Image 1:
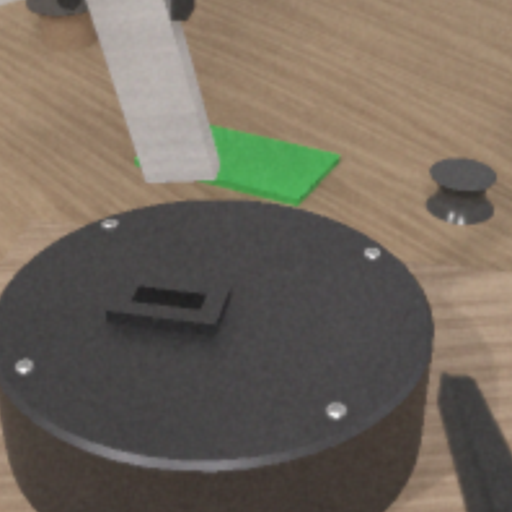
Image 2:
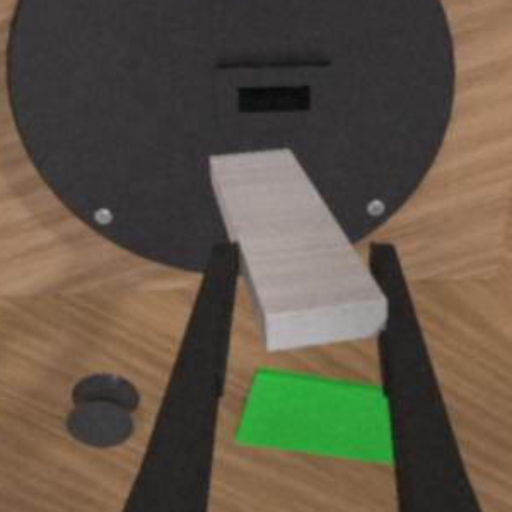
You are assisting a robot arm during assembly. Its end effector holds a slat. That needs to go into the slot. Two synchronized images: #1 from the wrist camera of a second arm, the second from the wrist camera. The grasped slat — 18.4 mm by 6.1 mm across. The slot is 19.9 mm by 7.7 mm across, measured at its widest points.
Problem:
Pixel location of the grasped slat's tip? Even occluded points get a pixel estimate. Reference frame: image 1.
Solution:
[183, 174]
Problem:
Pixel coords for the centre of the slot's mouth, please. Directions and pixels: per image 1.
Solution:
[169, 297]
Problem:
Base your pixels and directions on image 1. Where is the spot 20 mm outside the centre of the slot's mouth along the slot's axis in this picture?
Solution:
[165, 235]
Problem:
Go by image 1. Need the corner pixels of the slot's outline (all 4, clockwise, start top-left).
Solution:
[138, 285], [207, 294], [200, 310], [130, 301]
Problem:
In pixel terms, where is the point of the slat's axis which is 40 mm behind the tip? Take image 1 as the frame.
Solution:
[142, 39]
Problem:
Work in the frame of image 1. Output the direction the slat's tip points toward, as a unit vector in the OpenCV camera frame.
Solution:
[0.22, 0.71, 0.66]
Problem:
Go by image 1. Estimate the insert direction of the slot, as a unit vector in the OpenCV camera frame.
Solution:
[0.03, 0.82, 0.57]
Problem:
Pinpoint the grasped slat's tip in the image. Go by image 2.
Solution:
[250, 165]
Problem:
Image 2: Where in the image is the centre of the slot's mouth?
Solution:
[274, 99]
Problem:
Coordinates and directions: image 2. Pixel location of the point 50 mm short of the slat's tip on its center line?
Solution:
[295, 258]
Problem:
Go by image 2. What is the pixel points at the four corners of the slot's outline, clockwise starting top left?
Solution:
[237, 87], [310, 85], [310, 111], [238, 112]
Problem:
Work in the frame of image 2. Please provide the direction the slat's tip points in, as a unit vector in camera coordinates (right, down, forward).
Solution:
[-0.22, -0.35, 0.91]
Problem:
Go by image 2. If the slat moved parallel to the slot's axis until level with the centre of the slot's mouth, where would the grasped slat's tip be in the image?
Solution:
[250, 91]
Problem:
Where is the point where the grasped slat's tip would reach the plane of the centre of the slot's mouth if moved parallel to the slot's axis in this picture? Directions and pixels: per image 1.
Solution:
[189, 306]
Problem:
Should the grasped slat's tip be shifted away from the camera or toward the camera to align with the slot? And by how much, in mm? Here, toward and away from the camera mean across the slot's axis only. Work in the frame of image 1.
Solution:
away, 4.4 mm
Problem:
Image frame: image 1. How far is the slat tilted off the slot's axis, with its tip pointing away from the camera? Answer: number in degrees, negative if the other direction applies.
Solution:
+7.3
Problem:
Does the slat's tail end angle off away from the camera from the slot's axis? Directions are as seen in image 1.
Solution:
no
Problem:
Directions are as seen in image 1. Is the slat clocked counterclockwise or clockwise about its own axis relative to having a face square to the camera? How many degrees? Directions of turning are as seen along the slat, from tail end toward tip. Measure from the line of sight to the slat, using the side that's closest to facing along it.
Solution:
clockwise, 24.0 deg
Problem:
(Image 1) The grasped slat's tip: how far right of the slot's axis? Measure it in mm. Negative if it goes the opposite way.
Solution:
+5.4
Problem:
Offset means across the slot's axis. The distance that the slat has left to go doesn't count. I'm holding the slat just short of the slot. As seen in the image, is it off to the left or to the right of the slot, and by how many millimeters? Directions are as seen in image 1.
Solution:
To the right, 5.4 mm
